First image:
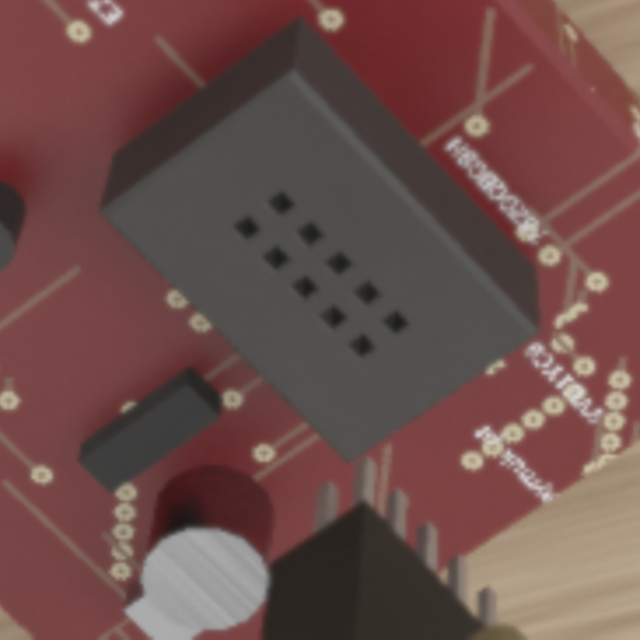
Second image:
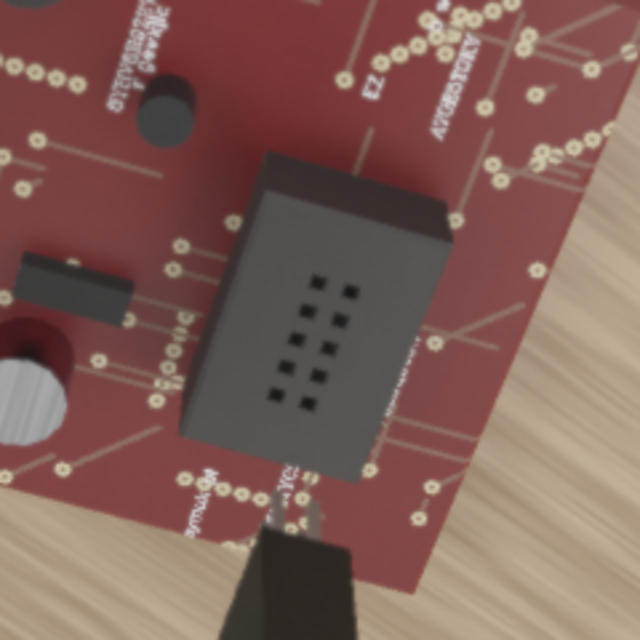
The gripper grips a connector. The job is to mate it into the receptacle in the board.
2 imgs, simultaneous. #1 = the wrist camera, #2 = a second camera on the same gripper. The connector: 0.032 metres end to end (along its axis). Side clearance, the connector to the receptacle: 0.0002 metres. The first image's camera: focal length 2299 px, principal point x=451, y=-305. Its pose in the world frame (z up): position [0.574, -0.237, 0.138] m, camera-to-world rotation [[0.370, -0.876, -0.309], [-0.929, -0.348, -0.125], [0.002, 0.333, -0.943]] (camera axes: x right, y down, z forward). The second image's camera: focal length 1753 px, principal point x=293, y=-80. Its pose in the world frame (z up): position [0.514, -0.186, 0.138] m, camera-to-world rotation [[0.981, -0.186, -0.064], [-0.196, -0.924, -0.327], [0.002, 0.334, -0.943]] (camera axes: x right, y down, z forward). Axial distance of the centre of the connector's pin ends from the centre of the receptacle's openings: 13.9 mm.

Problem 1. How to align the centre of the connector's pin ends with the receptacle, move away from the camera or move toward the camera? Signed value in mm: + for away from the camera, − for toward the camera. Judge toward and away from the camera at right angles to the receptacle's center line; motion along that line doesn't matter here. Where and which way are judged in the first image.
-6.6

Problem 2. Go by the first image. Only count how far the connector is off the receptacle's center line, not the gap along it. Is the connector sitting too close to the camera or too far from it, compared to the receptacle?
Too far

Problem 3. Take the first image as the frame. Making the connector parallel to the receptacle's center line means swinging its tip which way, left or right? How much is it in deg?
left, 1 degree

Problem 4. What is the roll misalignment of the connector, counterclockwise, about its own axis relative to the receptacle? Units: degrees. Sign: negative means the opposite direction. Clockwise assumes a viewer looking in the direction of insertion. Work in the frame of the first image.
-1

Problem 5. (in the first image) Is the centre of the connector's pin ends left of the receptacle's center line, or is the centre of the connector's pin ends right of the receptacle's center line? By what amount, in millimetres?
right, 5.5 mm

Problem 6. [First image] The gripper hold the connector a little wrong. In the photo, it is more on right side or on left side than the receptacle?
Right side

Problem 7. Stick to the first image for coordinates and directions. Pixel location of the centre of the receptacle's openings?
x=321, y=277

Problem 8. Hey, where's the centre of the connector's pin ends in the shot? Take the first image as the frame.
x=408, y=541

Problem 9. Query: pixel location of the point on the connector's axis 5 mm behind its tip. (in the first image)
x=405, y=606

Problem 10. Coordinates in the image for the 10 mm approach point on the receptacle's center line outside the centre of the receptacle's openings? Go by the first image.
x=311, y=385

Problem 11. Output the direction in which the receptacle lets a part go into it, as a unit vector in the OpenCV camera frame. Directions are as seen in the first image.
[0.00, -0.33, 0.94]

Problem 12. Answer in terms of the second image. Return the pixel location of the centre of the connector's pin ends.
x=271, y=560

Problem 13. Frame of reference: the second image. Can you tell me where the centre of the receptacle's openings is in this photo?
x=313, y=345

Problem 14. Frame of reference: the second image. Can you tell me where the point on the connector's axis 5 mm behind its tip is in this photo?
x=272, y=609

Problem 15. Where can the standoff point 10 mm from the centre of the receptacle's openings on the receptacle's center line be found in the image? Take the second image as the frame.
x=314, y=426

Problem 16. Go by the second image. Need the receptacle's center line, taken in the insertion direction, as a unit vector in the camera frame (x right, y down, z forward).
[0.00, -0.33, 0.94]

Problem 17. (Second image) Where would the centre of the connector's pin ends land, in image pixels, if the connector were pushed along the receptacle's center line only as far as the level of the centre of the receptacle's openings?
x=273, y=436

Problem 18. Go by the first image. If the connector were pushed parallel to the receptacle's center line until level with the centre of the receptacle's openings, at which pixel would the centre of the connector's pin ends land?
x=411, y=379
